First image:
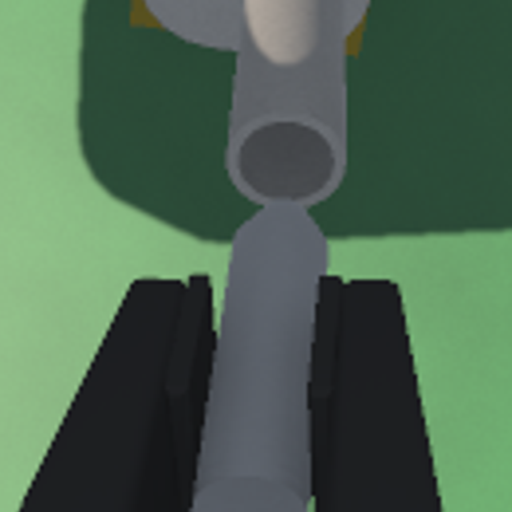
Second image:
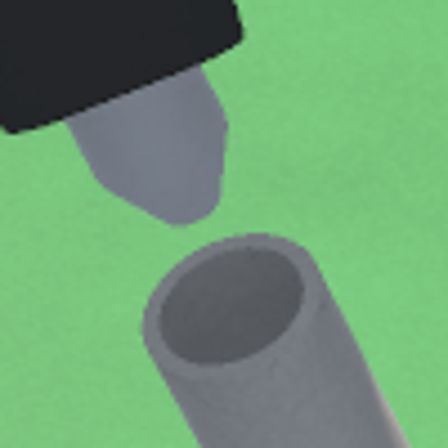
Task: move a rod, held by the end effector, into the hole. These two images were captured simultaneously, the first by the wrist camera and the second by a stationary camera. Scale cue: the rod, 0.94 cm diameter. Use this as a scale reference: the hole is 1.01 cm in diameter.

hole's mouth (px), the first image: (286, 162)
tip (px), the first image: (284, 216)
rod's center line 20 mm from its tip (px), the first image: (268, 351)
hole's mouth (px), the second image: (231, 305)
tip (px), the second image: (189, 201)
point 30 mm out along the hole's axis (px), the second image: (73, 8)
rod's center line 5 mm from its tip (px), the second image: (162, 150)
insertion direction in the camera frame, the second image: [0.43, 0.62, 0.65]
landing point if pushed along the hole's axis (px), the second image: (242, 302)
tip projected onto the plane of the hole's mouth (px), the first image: (287, 155)
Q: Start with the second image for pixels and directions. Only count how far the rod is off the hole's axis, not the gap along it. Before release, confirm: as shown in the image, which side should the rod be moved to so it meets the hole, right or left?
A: Left
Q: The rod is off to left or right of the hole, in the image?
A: Right
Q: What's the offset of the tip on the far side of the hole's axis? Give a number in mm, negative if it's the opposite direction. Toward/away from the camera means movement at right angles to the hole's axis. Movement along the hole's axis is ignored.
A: -0.2
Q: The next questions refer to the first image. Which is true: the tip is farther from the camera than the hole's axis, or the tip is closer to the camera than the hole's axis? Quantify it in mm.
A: 0.8 mm closer
